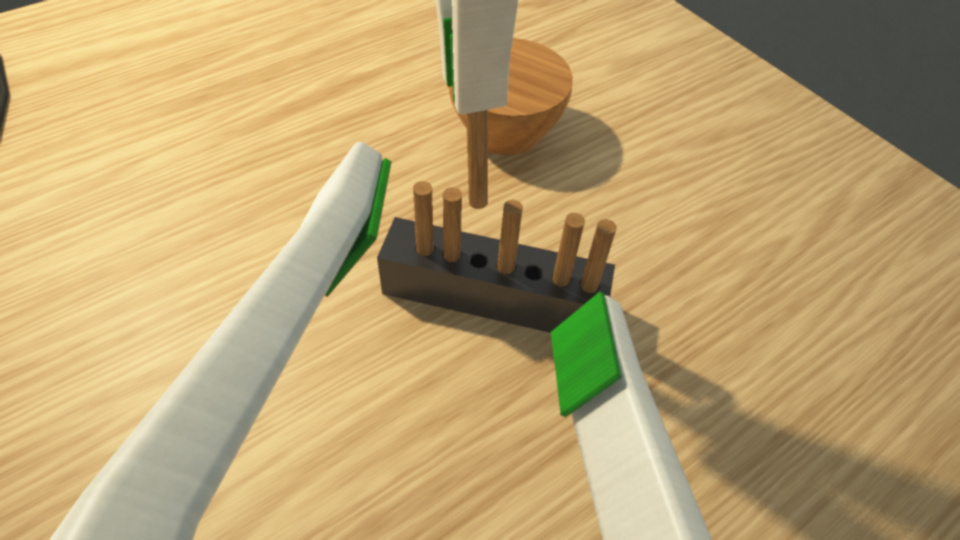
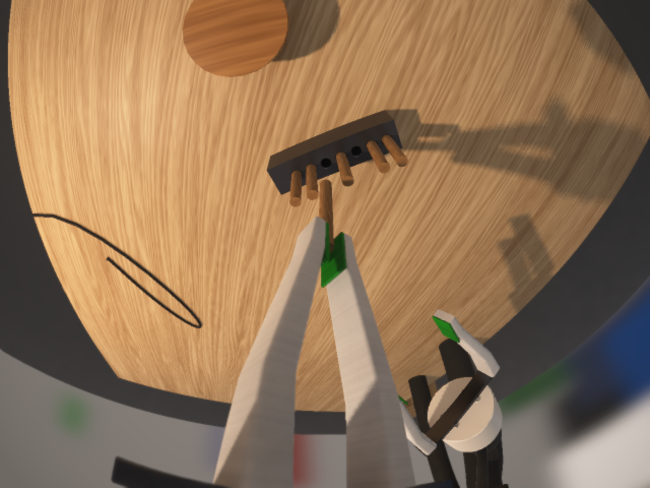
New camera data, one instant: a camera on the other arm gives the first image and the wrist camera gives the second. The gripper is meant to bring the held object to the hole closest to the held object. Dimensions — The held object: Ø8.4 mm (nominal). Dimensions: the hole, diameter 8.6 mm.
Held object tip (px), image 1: [478, 202]
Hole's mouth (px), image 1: [478, 260]
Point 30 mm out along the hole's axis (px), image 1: [481, 219]
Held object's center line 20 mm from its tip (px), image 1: [477, 167]
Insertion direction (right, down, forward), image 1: [-0.04, 0.60, 0.80]
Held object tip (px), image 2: [325, 184]
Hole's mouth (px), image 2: [326, 163]
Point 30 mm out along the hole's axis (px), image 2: [328, 180]
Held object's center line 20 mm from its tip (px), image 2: [325, 199]
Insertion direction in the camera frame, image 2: [-0.06, -0.65, 0.75]
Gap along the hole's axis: 38.2 mm
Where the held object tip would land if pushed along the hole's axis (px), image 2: [322, 162]
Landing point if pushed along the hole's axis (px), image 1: [475, 256]
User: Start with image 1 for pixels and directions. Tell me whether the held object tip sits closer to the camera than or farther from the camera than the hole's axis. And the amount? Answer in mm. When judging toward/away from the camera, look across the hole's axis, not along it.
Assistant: 2.3 mm farther
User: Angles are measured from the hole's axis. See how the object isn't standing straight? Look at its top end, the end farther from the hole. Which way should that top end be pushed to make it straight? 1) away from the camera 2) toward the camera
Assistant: 2
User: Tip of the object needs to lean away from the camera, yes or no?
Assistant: Yes
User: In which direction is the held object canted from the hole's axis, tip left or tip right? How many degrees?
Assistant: 3 degrees right
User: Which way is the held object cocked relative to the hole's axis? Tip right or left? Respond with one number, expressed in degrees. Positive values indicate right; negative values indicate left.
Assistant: +3
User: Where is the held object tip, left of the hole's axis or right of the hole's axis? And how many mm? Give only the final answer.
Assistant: 1.8 mm left
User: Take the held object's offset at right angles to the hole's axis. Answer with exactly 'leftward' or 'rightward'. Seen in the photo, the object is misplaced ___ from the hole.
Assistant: leftward
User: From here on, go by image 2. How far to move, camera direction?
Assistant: 1.3 mm away from the camera.
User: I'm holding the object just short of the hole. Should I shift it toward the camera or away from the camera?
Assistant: I should shift it away from the camera.
